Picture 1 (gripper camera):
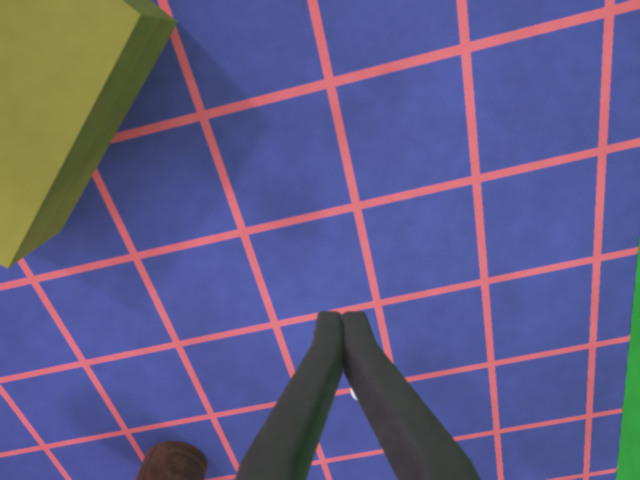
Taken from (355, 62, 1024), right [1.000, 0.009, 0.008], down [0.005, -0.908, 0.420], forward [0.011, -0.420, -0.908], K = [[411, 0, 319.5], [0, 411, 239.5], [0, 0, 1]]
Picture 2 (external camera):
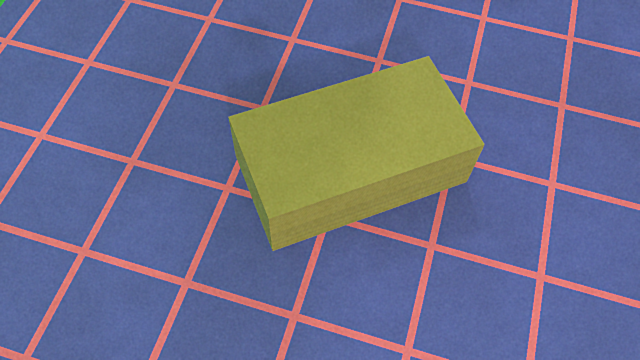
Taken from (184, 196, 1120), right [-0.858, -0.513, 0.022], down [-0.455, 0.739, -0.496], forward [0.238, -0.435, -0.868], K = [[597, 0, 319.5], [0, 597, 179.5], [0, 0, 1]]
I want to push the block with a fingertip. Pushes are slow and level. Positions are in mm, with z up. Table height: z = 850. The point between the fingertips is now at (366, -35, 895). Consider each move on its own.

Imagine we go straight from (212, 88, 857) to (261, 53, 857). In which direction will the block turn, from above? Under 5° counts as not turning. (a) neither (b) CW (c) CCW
b

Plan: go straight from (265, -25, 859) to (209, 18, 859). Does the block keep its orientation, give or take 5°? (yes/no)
no

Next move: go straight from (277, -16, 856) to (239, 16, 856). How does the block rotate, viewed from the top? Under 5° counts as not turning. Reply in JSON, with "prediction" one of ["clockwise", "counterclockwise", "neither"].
{"prediction": "clockwise"}
